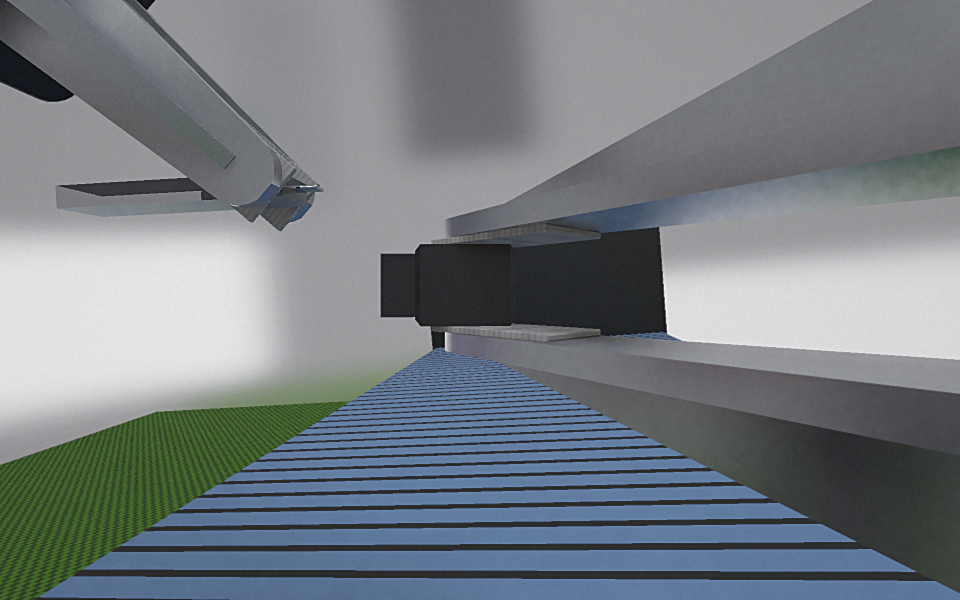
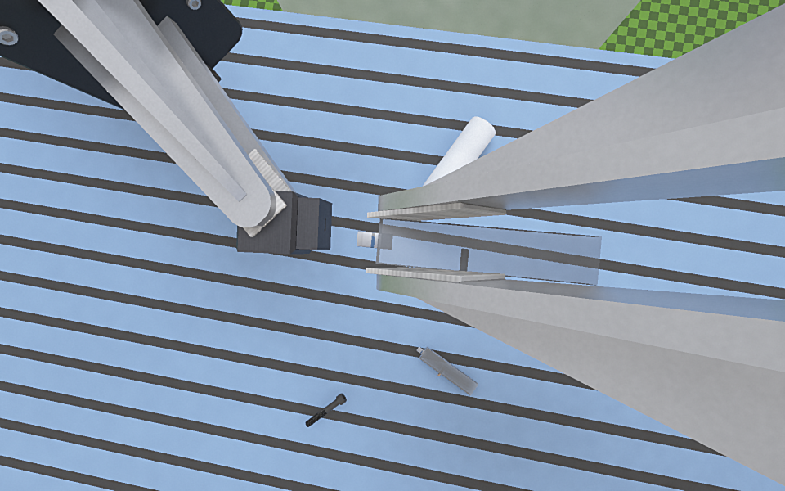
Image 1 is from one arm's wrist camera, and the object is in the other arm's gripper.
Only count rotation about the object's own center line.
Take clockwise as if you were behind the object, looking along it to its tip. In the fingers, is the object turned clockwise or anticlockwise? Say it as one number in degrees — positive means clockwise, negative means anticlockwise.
0
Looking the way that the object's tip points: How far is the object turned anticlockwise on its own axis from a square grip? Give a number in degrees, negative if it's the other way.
0
